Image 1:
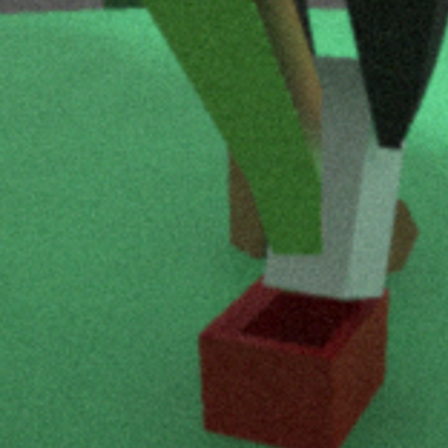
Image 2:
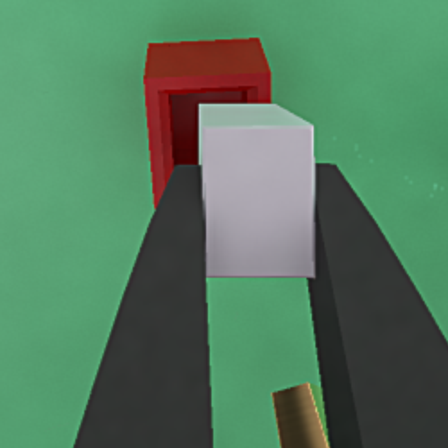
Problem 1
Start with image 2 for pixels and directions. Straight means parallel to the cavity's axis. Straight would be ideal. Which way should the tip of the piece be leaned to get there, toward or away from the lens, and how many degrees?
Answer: Toward the lens, 21°
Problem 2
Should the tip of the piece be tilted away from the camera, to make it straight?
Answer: No
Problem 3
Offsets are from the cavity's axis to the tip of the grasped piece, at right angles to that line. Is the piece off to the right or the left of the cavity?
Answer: It's off to the right.
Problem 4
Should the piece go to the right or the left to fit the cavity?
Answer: It should go to the left.
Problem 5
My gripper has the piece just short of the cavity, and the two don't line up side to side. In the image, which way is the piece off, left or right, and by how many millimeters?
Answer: Right, 5 mm
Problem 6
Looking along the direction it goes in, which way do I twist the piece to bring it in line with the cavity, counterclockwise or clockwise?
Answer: Twist it 2° counterclockwise.
